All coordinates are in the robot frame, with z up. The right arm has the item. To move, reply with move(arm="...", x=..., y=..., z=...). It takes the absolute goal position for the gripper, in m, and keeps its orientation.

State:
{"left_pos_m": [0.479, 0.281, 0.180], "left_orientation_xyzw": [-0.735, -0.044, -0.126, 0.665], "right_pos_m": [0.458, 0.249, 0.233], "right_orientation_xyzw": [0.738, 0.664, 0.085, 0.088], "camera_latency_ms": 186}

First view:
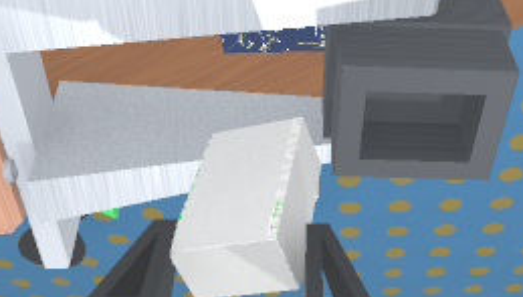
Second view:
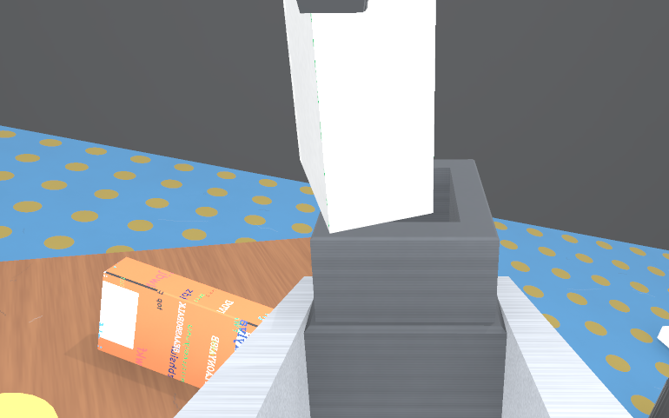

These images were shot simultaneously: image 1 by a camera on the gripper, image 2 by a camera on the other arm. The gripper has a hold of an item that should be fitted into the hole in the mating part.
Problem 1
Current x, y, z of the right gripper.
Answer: [0.458, 0.249, 0.233]
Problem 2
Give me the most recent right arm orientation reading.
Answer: [0.738, 0.664, 0.085, 0.088]
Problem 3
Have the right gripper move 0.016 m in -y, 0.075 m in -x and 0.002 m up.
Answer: move(arm="right", x=0.383, y=0.233, z=0.235)
